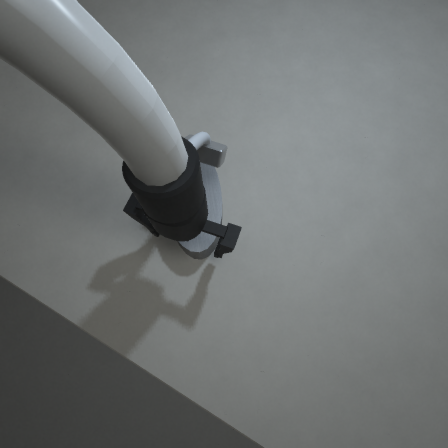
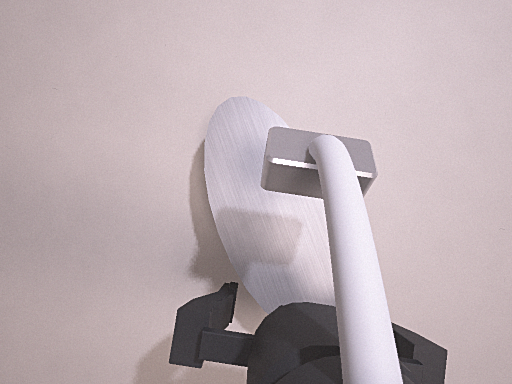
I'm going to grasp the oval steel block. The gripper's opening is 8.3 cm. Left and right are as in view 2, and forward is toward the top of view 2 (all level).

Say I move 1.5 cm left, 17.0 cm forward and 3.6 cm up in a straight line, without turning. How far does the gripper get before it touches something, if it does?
About 0.9 cm
